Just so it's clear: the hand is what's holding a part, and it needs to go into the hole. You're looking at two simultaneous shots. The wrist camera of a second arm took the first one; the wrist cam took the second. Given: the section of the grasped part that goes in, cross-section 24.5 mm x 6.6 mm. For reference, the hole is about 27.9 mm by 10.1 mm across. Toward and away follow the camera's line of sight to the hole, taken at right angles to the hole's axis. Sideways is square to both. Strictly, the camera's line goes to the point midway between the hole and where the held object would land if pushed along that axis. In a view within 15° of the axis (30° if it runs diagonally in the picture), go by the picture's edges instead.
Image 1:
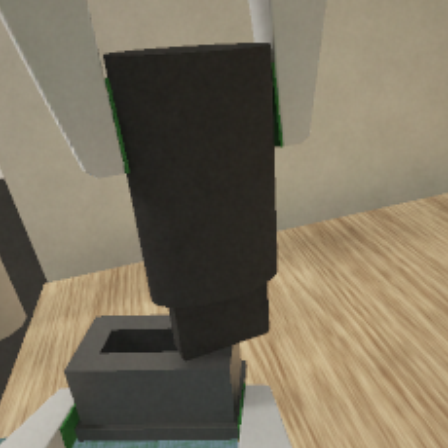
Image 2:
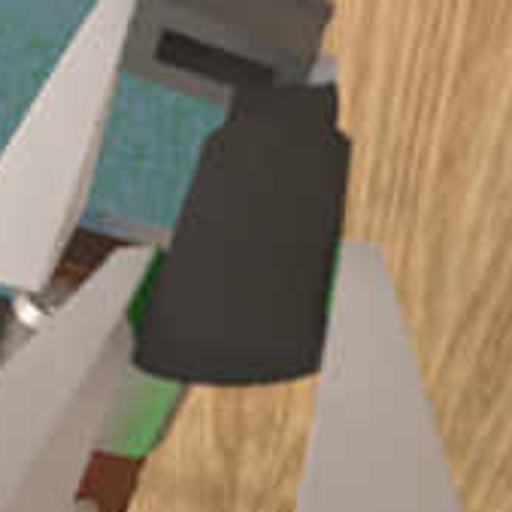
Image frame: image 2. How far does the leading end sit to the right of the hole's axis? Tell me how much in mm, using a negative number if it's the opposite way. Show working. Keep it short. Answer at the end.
Leading end at [289, 94], hole at [217, 65]
Gap along the axis ≈ 0.1 mm
Pushed straight in, it lands at [289, 93]
Its miss has a component of 77.4 px right
Scale that way ≈ 4.33 px/mm
Offset = 77.4 / 4.33 = 17.9 mm
Answer: +17.9

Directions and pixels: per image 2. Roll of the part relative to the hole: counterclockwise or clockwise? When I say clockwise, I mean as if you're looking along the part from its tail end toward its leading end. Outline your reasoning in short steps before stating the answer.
Across its leading end, its midline runs from [241, 95] to [337, 92]
Matched to the hole, that would run from [242, 77] to [334, 110]
So it's rolled about 28° counterclockwise
Answer: counterclockwise
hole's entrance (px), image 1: [157, 340]
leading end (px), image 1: [223, 340]
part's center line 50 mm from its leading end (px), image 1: [203, 154]
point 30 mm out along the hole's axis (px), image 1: [137, 240]
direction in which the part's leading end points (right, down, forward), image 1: [0.03, 0.86, 0.50]
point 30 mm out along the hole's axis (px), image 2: [184, 153]
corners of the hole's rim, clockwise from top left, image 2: [162, 26], [281, 70], [267, 100], [152, 59]
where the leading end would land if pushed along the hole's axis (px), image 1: [223, 340]

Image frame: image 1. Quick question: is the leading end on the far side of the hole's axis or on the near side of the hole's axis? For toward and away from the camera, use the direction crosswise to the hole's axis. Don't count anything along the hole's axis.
near side

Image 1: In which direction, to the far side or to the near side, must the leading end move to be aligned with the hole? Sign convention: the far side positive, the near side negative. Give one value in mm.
+5.3
